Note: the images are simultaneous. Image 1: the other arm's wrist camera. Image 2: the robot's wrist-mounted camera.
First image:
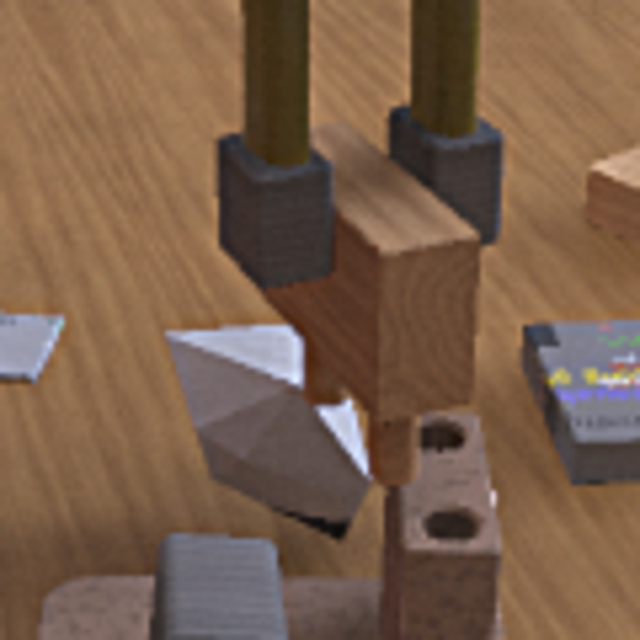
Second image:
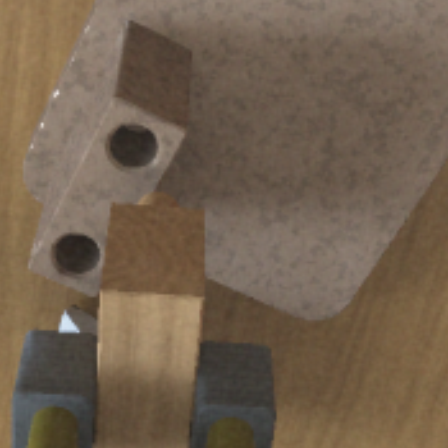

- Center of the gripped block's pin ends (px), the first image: (358, 436)
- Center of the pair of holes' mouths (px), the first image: (443, 477)
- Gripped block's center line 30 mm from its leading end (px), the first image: (361, 238)
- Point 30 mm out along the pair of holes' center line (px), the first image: (456, 279)
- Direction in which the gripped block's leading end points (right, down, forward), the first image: [0.04, 0.82, 0.57]
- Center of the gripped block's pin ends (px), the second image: (154, 268)
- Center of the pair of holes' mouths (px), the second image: (104, 203)
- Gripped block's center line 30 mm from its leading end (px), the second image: (146, 378)
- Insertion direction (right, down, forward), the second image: [0.00, -0.56, 0.83]
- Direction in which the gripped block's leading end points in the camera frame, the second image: [-0.01, -0.57, 0.82]
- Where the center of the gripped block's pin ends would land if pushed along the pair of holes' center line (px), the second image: (154, 258)
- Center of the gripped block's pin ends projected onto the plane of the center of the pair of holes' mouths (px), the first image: (357, 455)
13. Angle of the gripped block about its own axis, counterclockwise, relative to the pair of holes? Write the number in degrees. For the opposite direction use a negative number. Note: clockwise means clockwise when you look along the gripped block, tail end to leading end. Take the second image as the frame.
22
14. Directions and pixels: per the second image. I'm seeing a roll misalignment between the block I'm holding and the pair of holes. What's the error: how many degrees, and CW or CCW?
22° CCW
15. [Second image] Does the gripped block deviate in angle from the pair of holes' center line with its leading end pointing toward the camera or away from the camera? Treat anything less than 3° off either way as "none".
none
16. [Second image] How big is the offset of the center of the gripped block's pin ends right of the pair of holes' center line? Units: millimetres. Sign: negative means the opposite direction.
9
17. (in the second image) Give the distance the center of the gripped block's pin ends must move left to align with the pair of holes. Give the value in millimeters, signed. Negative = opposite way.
9
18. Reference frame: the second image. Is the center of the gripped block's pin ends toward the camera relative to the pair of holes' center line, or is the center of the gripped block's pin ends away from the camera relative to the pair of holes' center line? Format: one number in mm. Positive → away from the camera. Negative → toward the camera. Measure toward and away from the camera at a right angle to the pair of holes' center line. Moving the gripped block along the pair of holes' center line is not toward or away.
9
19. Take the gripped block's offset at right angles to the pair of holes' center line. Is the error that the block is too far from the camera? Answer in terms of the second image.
Yes
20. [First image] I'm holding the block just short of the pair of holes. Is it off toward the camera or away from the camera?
It's off away from the camera.
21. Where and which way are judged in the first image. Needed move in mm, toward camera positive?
4 mm
